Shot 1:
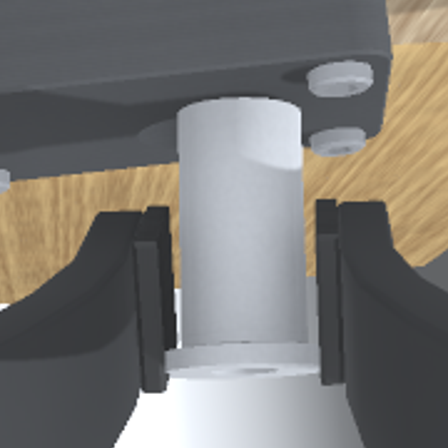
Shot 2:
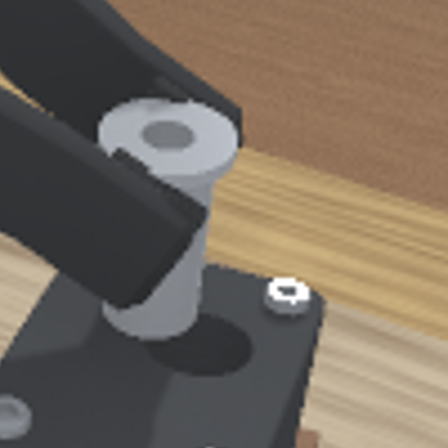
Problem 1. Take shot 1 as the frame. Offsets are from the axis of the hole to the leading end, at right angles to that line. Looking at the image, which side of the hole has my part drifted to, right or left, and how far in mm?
Right, 4 mm
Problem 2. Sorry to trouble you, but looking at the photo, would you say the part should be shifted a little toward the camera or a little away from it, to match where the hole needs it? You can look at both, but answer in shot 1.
away
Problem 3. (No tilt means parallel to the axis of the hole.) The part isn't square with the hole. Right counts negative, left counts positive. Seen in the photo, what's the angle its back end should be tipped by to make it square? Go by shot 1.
-4°
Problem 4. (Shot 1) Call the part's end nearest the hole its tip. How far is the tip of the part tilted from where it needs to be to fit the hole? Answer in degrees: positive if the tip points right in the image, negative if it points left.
+4°
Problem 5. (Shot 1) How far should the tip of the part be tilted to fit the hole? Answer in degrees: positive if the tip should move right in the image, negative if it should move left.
-4°
